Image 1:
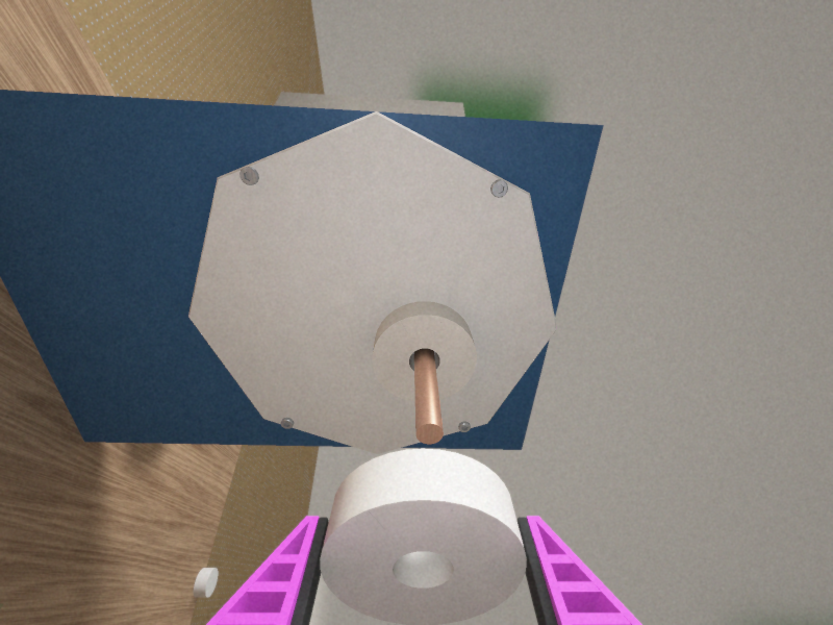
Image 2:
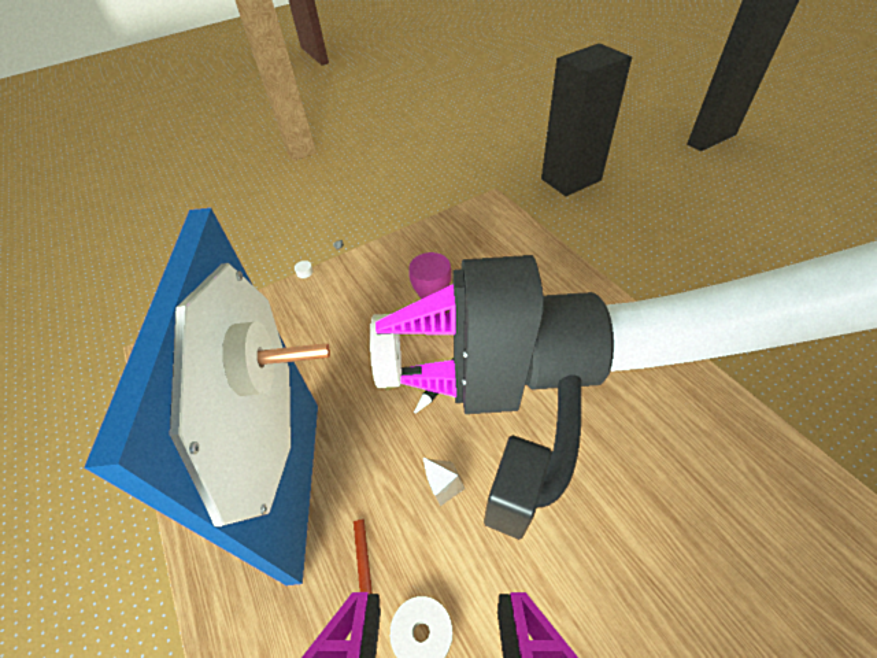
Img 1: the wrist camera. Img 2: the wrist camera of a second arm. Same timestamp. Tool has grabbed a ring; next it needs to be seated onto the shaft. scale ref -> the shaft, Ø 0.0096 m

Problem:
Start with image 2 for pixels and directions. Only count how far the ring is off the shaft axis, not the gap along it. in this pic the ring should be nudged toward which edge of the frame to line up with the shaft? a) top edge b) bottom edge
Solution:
a
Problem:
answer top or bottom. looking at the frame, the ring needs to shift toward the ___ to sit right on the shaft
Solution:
top
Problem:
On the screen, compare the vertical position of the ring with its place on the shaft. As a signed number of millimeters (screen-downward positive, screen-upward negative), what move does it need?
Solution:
-4 mm
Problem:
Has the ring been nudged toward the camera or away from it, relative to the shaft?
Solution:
Away from it
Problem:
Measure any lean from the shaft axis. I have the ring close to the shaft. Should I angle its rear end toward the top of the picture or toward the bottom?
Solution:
Top
